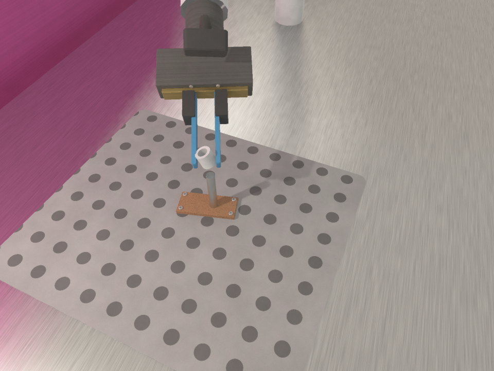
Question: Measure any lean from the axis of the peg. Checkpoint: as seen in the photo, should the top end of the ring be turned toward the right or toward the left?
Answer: right
